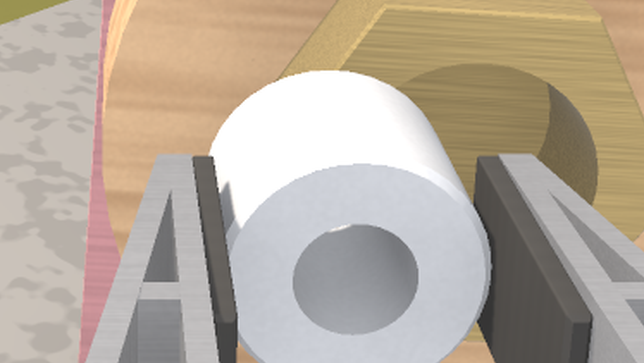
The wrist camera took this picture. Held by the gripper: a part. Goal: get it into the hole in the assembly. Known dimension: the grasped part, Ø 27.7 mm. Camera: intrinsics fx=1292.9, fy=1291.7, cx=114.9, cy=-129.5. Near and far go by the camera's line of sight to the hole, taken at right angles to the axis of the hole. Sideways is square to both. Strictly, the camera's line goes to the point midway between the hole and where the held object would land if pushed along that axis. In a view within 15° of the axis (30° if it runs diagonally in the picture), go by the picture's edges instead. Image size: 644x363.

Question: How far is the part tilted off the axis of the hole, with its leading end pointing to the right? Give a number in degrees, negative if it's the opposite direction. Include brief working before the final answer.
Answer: Leading end at x=324, y=180
20 mm back along its center line: x=355, y=279
If it were straight, that would be at x=355, y=279
The difference has a component of 0.0 px to the right
At about 9.94 px/mm, that's 0.0 / 9.94 = 0.0 mm
Its back end leans asin(0.0 / 20) = 0° that way
=> 0
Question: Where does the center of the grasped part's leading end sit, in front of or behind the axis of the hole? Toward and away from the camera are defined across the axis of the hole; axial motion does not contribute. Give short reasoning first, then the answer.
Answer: Leading end at x=324, y=180, hole at x=467, y=182
Gap along the axis ≈ 1.2 mm
Pushed straight in, it lands at x=322, y=175
Its miss has a component of 58.8 px toward the viewer
Scale that way ≈ 7.68 px/mm
Offset = 58.8 / 7.68 = 7.7 mm
=> in front
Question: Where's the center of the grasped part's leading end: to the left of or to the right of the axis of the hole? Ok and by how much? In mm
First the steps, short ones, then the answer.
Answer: Leading end at x=324, y=180, hole at x=467, y=182
Gap along the axis ≈ 1.2 mm
Pushed straight in, it lands at x=322, y=175
Its miss has a component of 131.1 px to the left
Scale that way ≈ 8.64 px/mm
Offset = 131.1 / 8.64 = 15.2 mm
=> 15.2 mm left
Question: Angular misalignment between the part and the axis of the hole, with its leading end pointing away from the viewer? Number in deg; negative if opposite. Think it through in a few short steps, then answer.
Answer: Leading end at x=324, y=180
20 mm back along its center line: x=355, y=279
If it were straight, that would be at x=355, y=279
The difference has a component of 0.0 px away from the viewer
At about 8.76 px/mm, that's 0.0 / 8.76 = 0.0 mm
Its back end leans asin(0.0 / 20) = 0° that way
=> 0
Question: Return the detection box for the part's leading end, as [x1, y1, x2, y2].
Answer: [205, 71, 444, 285]
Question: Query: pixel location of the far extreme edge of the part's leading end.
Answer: x=366, y=277
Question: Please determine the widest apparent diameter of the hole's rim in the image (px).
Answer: 262
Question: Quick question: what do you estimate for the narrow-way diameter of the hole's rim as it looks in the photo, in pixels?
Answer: 229
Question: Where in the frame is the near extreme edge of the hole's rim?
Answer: x=423, y=73
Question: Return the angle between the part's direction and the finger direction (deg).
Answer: 0
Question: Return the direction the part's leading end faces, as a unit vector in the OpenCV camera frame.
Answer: [0.00, -0.26, 0.96]
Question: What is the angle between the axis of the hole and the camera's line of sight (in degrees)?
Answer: 32
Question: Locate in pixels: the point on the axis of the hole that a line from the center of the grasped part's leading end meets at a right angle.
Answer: x=470, y=188
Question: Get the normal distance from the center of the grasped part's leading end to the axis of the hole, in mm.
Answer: 17.0
